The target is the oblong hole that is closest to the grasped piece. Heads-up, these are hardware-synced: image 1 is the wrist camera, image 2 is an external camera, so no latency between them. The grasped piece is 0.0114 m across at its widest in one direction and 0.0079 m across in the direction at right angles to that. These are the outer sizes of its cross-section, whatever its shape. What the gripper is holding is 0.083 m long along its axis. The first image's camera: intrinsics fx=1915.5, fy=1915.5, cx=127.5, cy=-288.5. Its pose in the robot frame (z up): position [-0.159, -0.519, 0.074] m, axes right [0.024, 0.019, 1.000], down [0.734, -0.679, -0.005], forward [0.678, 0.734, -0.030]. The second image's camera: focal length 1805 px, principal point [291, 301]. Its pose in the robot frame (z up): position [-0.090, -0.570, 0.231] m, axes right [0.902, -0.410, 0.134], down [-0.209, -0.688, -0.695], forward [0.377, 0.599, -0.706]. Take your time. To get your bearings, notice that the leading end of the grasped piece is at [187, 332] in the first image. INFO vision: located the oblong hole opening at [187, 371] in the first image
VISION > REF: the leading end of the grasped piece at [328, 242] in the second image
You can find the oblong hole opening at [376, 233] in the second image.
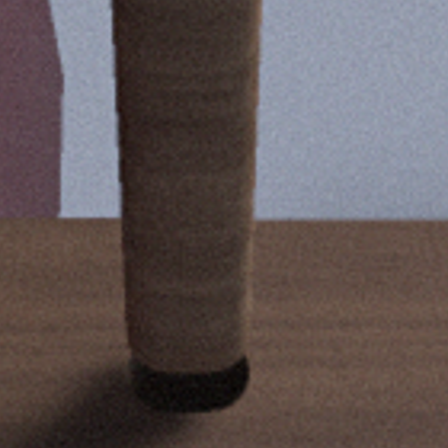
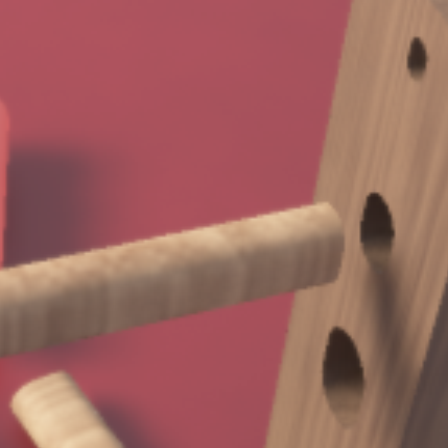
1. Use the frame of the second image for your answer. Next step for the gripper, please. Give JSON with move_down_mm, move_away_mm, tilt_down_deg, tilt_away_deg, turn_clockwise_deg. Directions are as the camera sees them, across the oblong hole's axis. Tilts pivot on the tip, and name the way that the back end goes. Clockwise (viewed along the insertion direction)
{"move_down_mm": 0.1, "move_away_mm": -0.1, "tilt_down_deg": 0, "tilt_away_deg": 0, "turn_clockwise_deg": 0}
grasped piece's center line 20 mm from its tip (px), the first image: [187, 211]
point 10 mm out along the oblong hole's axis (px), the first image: [187, 316]
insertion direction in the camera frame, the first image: [0.02, 0.73, 0.68]
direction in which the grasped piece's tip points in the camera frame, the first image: [0.02, 0.73, 0.68]
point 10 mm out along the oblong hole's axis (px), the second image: [307, 248]
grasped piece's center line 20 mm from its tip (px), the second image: [183, 274]
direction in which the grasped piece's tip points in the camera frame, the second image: [0.90, -0.21, 0.38]
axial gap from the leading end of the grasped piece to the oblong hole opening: 6.9 mm
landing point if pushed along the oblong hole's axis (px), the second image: [376, 232]
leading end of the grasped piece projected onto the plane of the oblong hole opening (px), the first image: [187, 370]
